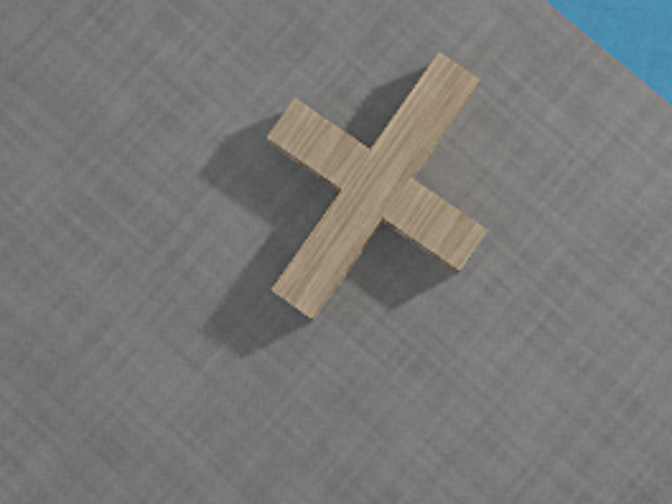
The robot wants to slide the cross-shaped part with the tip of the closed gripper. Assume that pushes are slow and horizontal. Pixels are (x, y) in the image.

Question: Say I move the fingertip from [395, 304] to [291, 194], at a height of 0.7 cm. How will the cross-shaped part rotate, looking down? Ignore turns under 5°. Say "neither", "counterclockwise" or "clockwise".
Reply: clockwise
